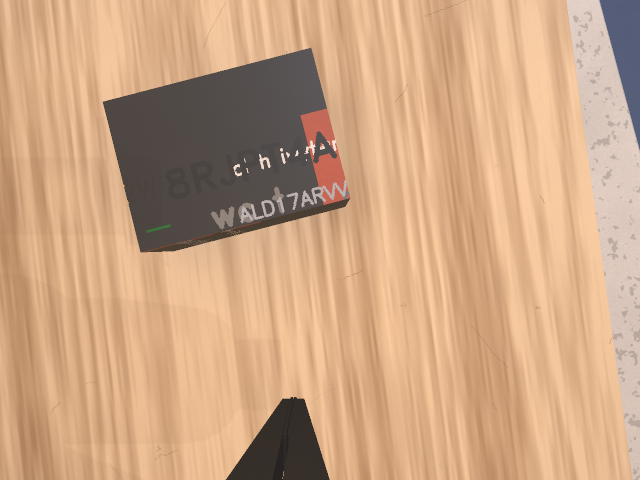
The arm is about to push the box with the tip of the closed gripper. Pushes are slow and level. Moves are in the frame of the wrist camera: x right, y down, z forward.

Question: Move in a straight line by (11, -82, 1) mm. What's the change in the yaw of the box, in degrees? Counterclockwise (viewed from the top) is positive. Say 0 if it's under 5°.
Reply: 23

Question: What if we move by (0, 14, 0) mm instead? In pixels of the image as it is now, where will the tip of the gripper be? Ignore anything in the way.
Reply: (293, 454)

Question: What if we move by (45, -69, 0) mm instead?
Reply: (428, 206)

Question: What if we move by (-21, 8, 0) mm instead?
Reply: (230, 436)
